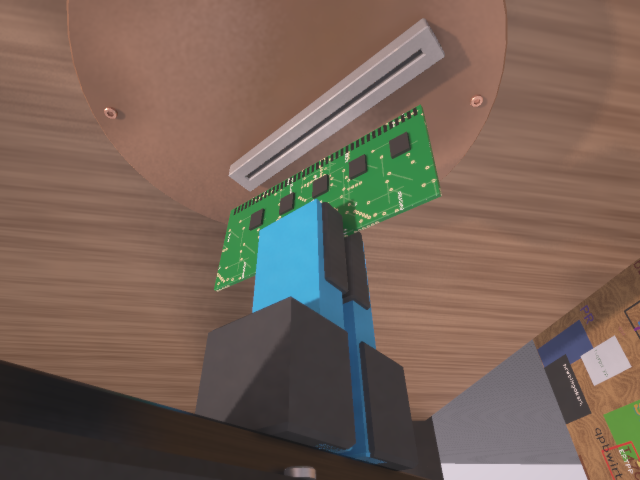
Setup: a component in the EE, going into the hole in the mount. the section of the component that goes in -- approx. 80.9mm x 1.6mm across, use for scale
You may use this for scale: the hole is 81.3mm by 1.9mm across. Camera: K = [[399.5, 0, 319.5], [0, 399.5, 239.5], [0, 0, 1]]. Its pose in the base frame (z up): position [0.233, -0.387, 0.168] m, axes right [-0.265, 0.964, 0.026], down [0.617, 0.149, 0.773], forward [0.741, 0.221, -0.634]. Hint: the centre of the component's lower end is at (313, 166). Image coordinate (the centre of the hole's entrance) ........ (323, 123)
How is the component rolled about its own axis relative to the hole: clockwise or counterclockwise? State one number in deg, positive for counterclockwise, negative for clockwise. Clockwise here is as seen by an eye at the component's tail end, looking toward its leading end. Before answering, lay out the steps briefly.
Across its leading end, its midline runs from (235, 209) to (415, 108)
Matched to the hole, that would run from (238, 211) to (413, 104)
So it's rolled about 3° clockwise
Answer: -3

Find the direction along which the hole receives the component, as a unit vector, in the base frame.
[0.00, 0.00, -1.00]

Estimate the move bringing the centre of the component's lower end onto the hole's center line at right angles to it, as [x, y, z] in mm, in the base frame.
[-5.1, 2.7, 0.0]

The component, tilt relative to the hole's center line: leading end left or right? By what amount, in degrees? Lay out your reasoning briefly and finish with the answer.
Leading end at (313, 166)
10 mm back along its center line: (312, 186)
If it were straight, that would be at (313, 185)
The difference has a component of 1.6 px left
At about 3.03 px/mm, that's 1.6 / 3.03 = 0.5 mm
Its tail end leans asin(0.5 / 10) = 3° that way, so its leading end points right
Answer: Right, 3 degrees

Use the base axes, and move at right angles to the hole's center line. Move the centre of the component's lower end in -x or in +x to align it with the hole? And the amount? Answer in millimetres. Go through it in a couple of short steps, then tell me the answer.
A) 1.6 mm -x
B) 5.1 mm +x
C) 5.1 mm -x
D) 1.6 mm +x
Move right ≈ 4.1 mm, along [-0.29, 0.96, 0.00]
Move away from the camera ≈ -4.1 mm, along [0.96, 0.29, 0.00]
x: 4.1 × -0.29 + -4.1 × 0.96 = -5.1 mm
Answer: C

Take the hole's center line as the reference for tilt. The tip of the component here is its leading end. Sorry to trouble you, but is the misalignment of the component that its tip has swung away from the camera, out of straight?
No

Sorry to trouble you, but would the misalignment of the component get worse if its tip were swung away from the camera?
No

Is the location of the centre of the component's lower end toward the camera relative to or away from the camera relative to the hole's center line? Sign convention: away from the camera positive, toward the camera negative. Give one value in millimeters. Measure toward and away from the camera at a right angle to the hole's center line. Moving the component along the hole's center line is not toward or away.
4.1

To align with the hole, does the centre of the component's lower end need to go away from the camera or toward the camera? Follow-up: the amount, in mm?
Toward, 4.1 mm
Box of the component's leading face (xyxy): [234, 107, 417, 210]
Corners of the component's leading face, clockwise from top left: (234, 208), (414, 107), (417, 110), (237, 210)
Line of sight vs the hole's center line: 34 degrees
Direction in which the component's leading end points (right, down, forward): [0.03, -0.79, 0.61]
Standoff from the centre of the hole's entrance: 18.6 mm
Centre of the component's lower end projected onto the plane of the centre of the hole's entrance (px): (312, 133)
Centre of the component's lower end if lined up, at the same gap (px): (325, 156)
